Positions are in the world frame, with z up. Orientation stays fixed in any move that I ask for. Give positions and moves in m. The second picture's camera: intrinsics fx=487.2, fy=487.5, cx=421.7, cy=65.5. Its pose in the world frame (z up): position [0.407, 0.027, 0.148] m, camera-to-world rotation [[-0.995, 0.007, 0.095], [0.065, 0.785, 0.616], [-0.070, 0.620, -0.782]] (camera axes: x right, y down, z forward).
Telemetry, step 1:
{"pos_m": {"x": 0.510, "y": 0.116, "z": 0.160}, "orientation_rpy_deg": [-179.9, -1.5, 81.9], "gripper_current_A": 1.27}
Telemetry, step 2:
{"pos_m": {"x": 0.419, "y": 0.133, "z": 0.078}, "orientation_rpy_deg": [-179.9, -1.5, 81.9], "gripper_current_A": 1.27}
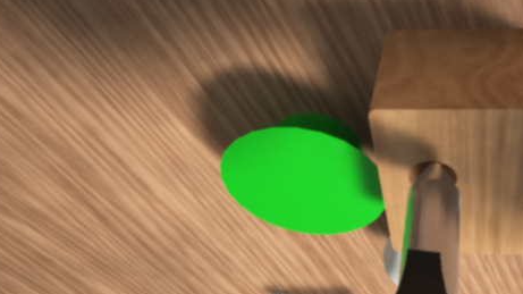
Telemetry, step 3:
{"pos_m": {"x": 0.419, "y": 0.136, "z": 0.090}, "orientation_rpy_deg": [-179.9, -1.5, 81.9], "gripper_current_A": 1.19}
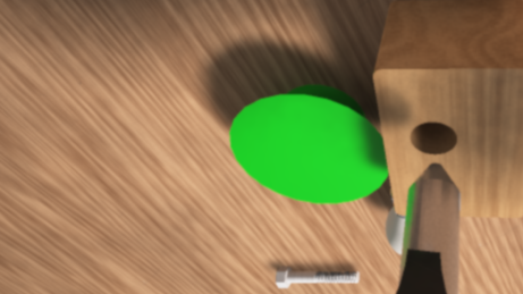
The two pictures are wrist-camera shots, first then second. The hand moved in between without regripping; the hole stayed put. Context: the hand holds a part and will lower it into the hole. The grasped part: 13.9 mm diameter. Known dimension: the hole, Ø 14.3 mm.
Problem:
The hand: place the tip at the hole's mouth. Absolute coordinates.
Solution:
{"x": 0.420, "y": 0.139, "z": 0.077}
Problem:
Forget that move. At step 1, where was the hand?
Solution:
{"x": 0.510, "y": 0.116, "z": 0.160}
